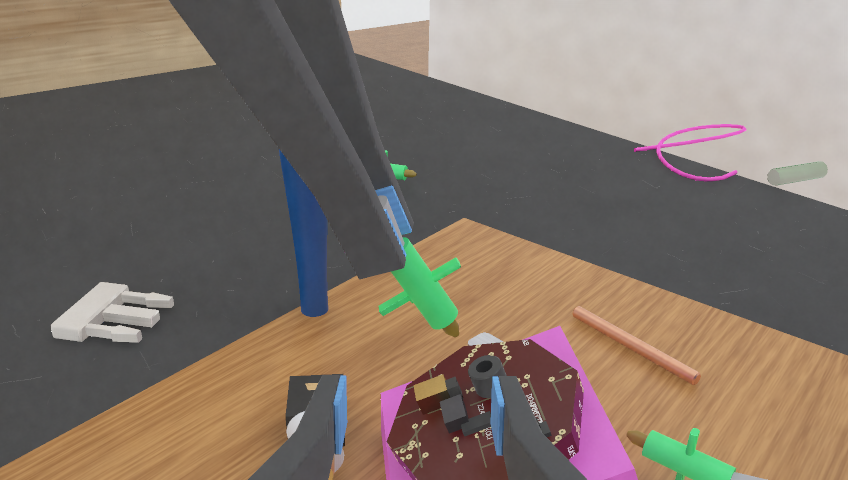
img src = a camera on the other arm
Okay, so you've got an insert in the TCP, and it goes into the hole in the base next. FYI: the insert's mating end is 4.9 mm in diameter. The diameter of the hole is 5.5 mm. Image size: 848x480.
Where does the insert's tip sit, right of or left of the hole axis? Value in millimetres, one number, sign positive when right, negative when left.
-4.1

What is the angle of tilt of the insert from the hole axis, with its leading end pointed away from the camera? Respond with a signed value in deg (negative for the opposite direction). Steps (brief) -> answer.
If it were straight, the insert would be seen about 54° from end-on
It's seen about 57° from end-on
Its back end leans 57 - 54 = 3° away from the camera, so its leading end points towards the camera
So: -3

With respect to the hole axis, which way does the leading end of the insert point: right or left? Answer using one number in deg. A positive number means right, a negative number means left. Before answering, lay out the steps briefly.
Leading end at [456, 335]
20 mm back along its center line: [422, 288]
If it were straight, that would be at [434, 283]
The difference has a component of 12.6 px left
At about 3.44 px/mm, that's 12.6 / 3.44 = 3.7 mm
Its back end leans asin(3.7 / 20) = 11° that way, so its leading end points right
So: 11

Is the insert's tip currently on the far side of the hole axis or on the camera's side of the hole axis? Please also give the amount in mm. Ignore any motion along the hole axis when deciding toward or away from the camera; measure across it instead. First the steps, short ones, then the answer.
Leading end at [456, 335], hole at [484, 366]
Gap along the axis ≈ 17.5 mm
Pushed straight in, it lands at [474, 376]
Its miss has a component of 5.7 px towards the camera
Scale that way ≈ 2.05 px/mm
Offset = 5.7 / 2.05 = 2.8 mm
So: 2.8 mm to the camera's side

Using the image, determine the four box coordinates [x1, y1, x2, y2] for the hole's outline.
[475, 360, 492, 372]

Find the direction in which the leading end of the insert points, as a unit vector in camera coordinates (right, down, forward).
[0.51, 0.74, 0.43]

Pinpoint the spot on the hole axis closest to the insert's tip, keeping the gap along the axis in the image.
[466, 324]
